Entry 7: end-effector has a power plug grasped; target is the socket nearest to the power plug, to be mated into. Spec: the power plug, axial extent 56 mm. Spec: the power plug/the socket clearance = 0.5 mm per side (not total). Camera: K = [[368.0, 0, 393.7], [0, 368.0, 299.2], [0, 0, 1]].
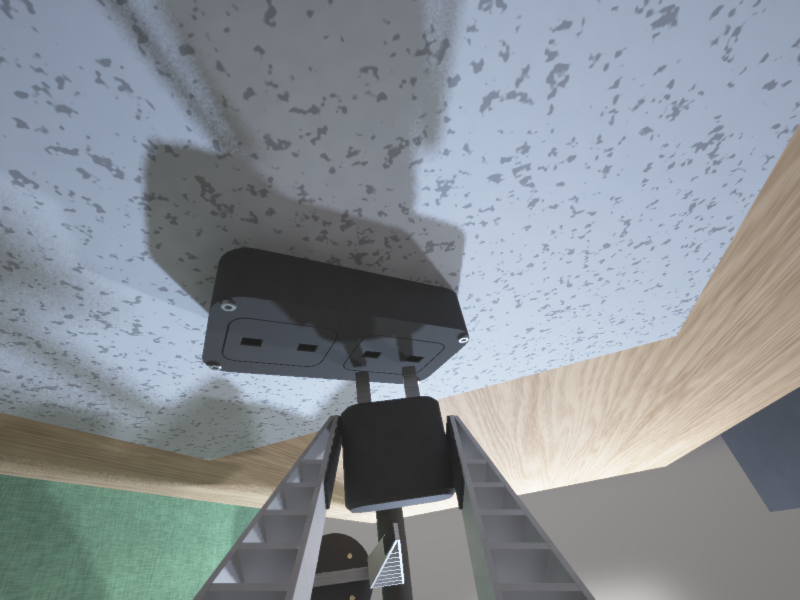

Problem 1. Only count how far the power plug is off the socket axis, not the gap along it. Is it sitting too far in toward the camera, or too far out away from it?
Too far out away from it
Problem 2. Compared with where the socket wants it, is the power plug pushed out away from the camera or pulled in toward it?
Pushed out
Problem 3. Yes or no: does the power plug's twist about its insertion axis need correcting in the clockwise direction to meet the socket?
Yes
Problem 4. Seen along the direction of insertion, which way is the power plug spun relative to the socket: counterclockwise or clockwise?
It's spun counterclockwise.
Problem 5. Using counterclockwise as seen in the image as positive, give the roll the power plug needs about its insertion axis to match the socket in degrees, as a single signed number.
-25
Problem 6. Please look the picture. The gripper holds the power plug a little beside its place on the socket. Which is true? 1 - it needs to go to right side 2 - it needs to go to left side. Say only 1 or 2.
1
